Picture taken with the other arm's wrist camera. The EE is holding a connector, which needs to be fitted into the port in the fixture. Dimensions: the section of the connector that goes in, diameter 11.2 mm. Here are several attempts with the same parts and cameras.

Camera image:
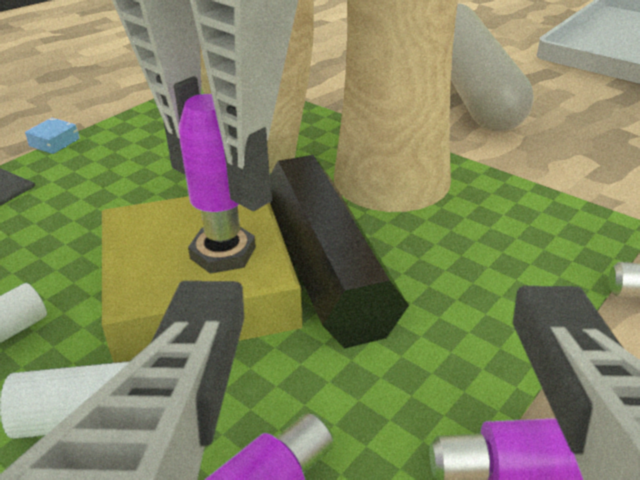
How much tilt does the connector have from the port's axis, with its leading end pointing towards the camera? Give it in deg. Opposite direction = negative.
0
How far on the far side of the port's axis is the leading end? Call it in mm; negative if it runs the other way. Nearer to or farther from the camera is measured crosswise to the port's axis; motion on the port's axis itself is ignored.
-1.7
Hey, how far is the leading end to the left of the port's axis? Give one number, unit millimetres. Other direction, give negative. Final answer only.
-0.7

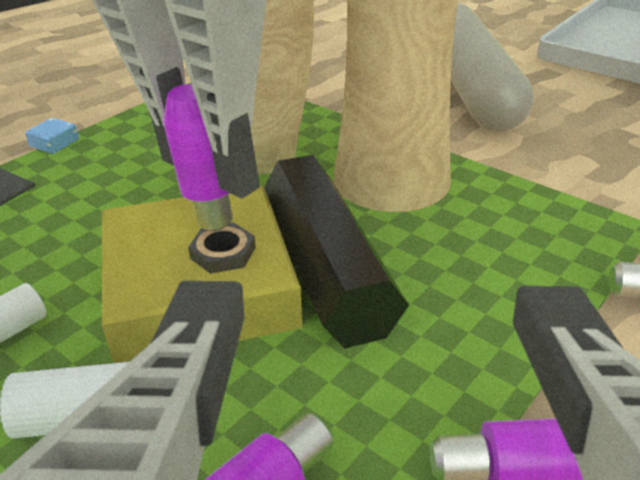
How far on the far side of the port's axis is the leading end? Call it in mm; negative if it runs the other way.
1.3
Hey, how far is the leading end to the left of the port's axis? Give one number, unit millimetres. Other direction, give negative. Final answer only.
0.9
